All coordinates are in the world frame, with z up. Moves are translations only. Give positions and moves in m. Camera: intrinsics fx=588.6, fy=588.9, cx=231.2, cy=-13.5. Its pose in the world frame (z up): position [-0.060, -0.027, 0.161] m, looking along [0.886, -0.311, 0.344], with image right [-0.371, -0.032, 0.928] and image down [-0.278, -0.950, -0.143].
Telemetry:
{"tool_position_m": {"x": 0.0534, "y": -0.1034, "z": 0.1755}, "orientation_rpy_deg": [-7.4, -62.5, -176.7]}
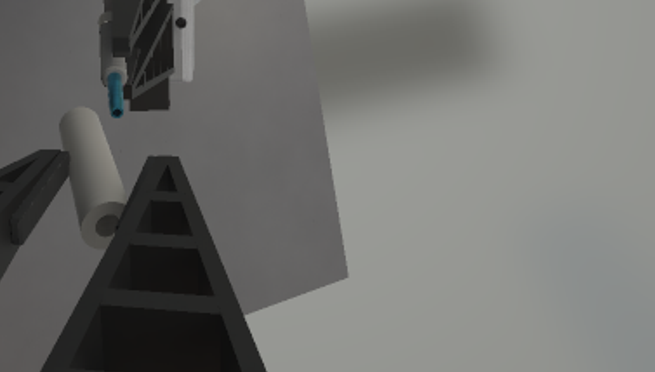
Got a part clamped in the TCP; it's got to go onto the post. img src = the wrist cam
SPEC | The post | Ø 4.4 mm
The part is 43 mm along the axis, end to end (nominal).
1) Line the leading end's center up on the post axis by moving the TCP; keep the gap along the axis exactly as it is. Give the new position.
{"x": 0.0519, "y": -0.1029, "z": 0.1851}
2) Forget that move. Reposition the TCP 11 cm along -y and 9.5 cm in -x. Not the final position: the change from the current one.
{"x": -0.0950, "y": -0.1100, "z": 0.0000}
